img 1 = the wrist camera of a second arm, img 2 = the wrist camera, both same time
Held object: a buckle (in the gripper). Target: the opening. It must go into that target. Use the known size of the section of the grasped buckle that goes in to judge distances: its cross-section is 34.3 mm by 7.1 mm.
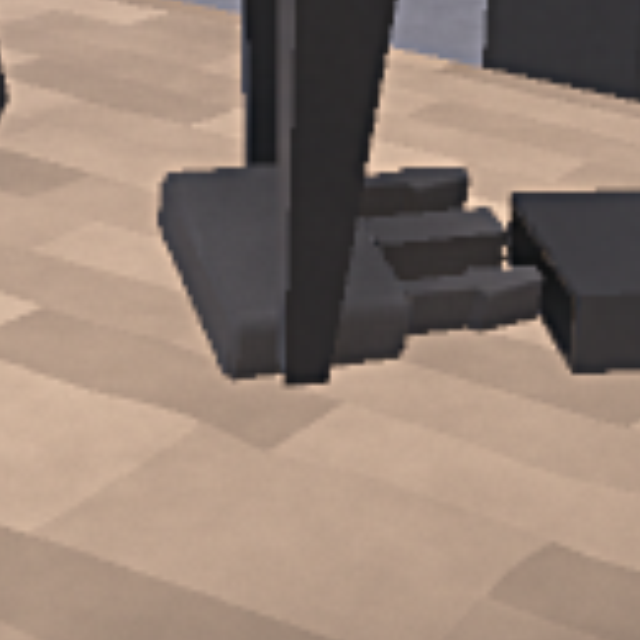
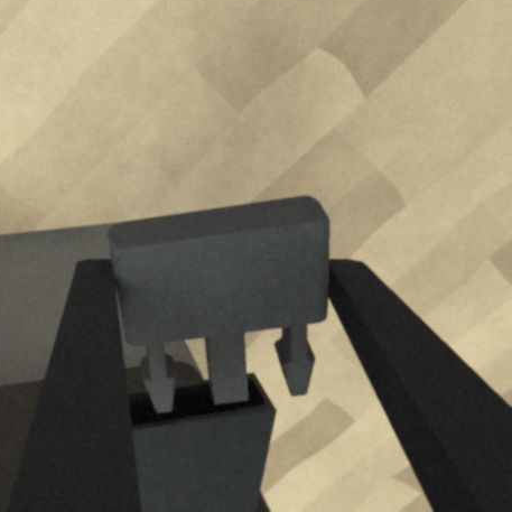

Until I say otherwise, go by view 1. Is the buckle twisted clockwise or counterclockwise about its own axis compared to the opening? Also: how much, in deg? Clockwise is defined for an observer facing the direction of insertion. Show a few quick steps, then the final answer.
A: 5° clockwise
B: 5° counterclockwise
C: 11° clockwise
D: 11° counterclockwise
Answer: Across its leading end, its midline runs from (493, 261) to (501, 218)
Matched to the opening, that would run from (495, 263) to (499, 216)
So it's rolled about 11° clockwise
Answer: C
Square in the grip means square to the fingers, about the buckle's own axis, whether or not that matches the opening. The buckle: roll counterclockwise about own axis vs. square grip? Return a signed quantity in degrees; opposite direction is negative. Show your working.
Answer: Across its leading end, its midline runs from (493, 261) to (501, 218)
Square in the fingers, that would run from (493, 261) to (501, 218)
So it's rolled about 0°
Answer: 0
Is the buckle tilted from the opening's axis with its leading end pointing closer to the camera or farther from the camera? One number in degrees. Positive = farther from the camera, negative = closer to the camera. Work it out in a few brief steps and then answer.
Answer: If it were straight, the buckle would be seen about 77° from end-on
It's seen about 67° from end-on
Its back end leans 77 - 67 = 10° closer to the camera, so its leading end points farther from the camera
Answer: 10
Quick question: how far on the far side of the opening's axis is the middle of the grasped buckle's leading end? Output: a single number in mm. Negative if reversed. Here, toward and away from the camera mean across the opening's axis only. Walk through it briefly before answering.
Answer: View 1: leading end at (497, 240), opening at (538, 278)
View 2: leading end at (228, 390), opening at (180, 402)
Let g be the gap along the axis, d the offset away from view 1's camera, and s the offset downward in view 1
s ≈ -5.7 mm
In view 1 it looks 5.7 mm out along the axis: 0.97 g + 0.25 d = 5.7
In view 2 it looks 9.3 mm across the axis (right is positive): 0.68 d - 0.73 s = 9.3
Solving: g = 3.9 mm, d = 7.6 mm
Answer: 7.6
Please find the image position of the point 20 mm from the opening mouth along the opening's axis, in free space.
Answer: (395, 285)
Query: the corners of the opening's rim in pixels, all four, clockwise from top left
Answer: (511, 205), (573, 302), (569, 360), (507, 258)
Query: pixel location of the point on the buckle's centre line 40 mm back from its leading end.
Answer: (217, 269)
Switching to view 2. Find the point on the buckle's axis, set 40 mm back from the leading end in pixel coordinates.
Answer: (216, 236)
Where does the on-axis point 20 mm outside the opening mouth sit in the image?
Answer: (189, 329)
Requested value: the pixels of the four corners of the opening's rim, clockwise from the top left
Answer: (94, 399), (251, 376), (267, 404), (104, 430)
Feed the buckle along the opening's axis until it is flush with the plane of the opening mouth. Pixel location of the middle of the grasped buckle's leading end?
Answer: (225, 404)
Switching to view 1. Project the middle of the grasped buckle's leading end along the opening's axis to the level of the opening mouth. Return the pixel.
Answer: (524, 239)
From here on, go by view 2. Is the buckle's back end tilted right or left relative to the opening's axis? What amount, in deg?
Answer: Left, 9°
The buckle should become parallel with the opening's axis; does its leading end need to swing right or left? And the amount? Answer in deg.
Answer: Left, 9°
